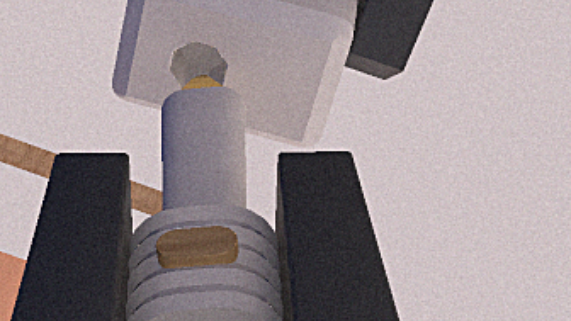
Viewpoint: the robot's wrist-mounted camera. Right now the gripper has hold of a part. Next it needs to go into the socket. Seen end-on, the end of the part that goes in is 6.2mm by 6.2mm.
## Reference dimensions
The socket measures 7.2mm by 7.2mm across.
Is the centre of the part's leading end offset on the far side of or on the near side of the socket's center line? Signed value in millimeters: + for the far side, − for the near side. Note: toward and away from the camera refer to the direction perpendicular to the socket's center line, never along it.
+0.5

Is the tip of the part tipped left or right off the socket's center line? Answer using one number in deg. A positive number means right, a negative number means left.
-9.6

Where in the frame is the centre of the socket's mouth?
(197, 67)

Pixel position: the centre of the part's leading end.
(203, 83)

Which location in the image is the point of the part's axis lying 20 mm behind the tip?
(203, 177)

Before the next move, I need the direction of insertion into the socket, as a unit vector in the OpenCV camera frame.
[0.17, -0.54, 0.82]

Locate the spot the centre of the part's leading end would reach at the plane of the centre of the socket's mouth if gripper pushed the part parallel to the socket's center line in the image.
(206, 74)
